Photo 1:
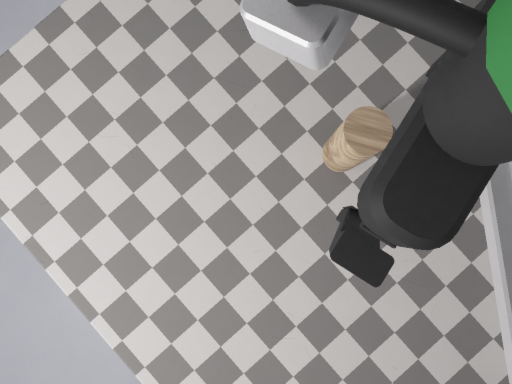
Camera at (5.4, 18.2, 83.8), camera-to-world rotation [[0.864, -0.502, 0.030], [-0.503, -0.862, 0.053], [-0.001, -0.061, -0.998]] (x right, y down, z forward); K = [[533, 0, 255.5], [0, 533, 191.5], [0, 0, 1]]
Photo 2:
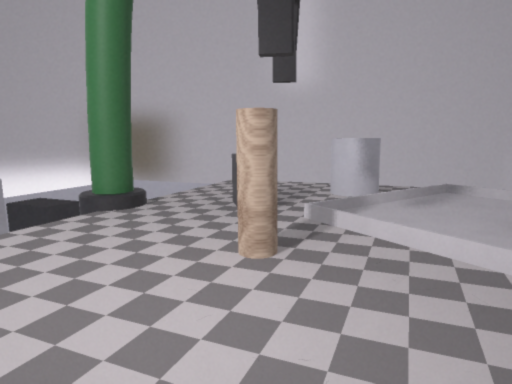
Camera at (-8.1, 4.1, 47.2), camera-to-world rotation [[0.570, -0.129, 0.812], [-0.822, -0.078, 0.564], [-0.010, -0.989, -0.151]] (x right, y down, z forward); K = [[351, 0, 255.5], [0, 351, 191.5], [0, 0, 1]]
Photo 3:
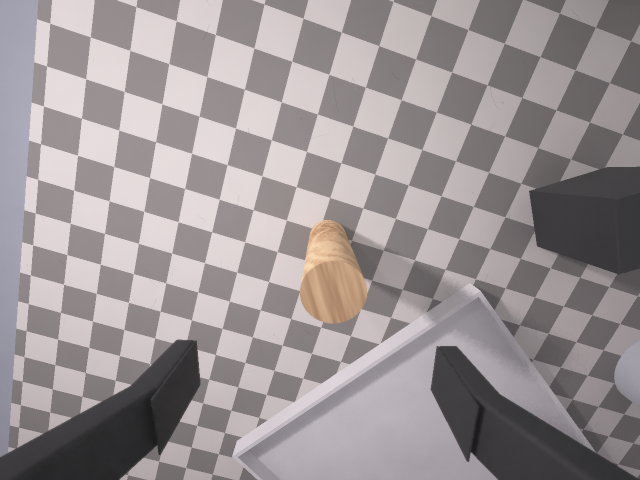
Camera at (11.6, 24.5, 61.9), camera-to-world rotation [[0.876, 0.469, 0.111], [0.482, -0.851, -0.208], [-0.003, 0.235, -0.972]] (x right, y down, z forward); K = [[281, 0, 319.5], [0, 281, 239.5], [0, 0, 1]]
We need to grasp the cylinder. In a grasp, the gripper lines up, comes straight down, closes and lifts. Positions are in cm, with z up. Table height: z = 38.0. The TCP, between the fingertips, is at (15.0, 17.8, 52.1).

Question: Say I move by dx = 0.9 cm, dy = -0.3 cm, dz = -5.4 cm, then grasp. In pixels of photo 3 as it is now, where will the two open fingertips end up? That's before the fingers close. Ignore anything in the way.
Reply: (248, 312) and (407, 316)

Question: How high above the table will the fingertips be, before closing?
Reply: 8.7 cm

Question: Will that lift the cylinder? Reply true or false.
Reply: false

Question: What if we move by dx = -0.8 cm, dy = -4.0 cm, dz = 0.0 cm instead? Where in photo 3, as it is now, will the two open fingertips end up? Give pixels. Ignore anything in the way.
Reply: (144, 424) and (364, 429)

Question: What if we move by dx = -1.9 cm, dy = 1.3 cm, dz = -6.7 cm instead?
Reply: (224, 261) and (377, 265)
